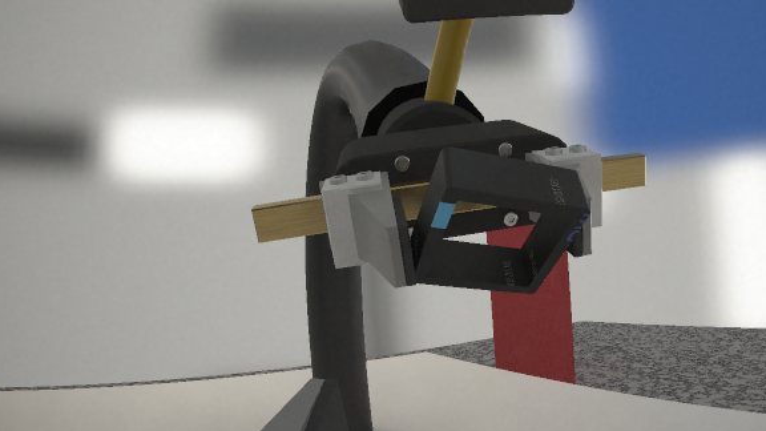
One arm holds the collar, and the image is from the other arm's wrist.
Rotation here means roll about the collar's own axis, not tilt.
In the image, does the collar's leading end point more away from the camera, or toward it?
Toward

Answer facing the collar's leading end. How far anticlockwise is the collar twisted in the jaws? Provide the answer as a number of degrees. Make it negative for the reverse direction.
-16

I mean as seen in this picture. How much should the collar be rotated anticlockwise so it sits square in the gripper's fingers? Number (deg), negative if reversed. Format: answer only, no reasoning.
16
